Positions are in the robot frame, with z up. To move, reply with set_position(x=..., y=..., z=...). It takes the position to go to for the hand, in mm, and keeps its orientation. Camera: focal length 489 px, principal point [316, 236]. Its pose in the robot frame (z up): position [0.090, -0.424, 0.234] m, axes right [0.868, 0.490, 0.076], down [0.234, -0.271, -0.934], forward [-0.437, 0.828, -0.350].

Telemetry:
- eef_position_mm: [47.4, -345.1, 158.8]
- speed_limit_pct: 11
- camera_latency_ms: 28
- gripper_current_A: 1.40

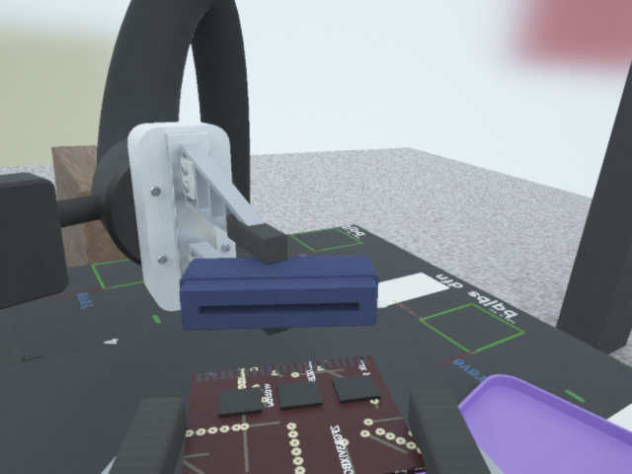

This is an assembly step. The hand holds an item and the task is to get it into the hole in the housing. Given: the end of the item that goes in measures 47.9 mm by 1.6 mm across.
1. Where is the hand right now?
[47.4, -345.1, 158.8]
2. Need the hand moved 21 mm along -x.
set_position(x=26.4, y=-345.1, z=158.8)
